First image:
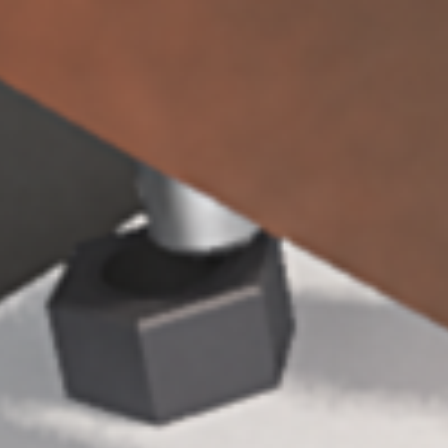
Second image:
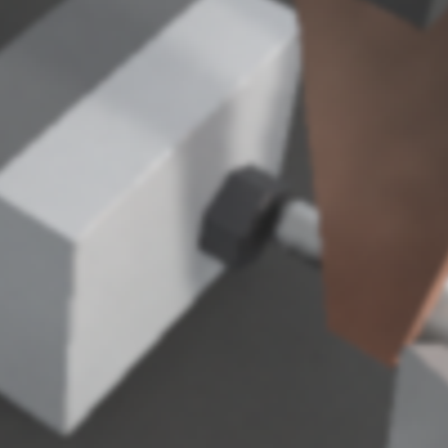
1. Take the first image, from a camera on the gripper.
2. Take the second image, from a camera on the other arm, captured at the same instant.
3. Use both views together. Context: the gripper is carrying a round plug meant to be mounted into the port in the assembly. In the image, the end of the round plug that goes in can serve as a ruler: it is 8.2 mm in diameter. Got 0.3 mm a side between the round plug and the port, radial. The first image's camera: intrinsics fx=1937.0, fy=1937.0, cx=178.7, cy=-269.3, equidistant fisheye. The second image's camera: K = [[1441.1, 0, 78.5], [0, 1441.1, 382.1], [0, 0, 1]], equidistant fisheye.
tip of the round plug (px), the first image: (212, 235)
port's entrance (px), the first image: (163, 263)
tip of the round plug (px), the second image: (282, 219)
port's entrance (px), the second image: (264, 229)
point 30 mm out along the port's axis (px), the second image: (421, 322)
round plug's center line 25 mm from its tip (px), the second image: (418, 295)
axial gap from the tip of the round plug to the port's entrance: 2.9 mm
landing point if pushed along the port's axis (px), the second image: (266, 211)
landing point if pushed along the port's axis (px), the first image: (219, 273)

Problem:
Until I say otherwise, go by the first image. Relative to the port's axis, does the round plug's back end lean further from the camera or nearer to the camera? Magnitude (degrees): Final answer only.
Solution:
nearer, 1 degree

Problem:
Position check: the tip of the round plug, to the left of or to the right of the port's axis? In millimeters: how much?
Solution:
right, 3.6 mm

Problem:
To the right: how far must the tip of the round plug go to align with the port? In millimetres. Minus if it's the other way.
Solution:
-3.6

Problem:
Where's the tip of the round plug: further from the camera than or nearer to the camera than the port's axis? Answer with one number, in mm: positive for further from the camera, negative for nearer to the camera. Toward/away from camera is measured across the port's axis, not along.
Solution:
-3.1

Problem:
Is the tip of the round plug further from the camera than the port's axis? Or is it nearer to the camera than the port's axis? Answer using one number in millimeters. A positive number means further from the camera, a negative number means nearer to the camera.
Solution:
-3.1

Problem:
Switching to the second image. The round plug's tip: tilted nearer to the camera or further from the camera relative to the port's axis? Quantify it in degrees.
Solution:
nearer, 1 degree
